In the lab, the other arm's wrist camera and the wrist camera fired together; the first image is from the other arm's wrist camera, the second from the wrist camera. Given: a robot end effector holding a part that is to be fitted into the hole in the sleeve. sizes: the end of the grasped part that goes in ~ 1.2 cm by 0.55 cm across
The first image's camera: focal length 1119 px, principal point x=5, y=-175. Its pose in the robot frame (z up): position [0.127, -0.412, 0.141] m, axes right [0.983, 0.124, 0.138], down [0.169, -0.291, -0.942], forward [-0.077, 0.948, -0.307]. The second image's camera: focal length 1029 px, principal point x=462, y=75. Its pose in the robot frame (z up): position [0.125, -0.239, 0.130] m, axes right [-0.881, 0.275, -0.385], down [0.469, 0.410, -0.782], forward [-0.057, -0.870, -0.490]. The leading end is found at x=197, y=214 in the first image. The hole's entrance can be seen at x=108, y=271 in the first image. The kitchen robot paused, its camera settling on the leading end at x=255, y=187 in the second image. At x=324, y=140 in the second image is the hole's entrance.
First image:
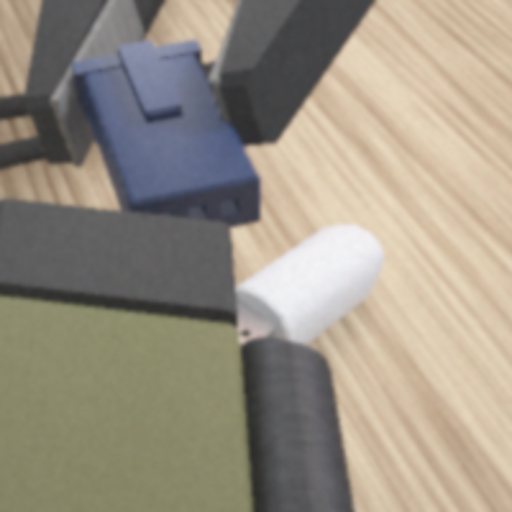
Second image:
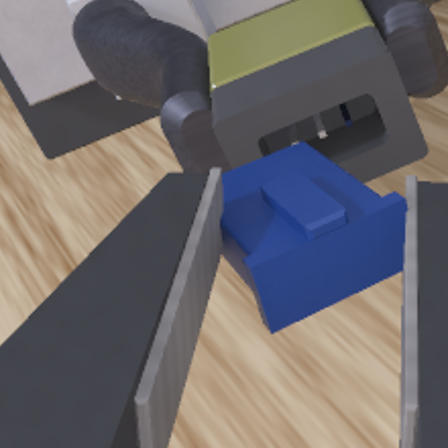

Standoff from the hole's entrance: 6.8 mm
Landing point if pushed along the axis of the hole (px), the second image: x=251, y=157

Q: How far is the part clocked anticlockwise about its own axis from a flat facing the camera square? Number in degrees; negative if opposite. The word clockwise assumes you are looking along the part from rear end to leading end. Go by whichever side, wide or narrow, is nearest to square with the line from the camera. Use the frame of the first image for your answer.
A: 16

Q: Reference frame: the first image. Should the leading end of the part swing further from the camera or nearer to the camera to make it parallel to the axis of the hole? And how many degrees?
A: 3 degrees nearer

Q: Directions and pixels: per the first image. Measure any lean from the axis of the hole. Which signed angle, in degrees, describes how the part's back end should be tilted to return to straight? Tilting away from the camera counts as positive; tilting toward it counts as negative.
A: +3°
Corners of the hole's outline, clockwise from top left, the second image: x=255, y=139, x=370, y=91, x=391, y=141, x=278, y=188
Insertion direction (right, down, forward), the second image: [-0.24, -0.35, 0.90]
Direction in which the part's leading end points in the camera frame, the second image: [-0.49, -0.20, 0.85]
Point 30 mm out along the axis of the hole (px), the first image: x=121, y=70
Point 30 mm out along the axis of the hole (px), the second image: x=372, y=297

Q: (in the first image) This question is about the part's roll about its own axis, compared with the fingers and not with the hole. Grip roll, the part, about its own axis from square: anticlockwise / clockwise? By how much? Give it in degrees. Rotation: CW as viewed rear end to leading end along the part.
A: 18 degrees anticlockwise
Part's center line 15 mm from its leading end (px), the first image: x=151, y=108
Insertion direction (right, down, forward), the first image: [-0.13, 0.36, -0.92]
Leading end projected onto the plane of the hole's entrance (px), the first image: x=199, y=269

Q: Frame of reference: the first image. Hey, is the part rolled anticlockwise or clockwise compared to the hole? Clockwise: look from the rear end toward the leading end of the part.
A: Clockwise
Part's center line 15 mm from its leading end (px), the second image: x=312, y=239

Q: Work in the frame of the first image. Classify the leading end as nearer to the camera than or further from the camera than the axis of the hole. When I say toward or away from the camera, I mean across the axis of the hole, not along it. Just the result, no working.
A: Nearer
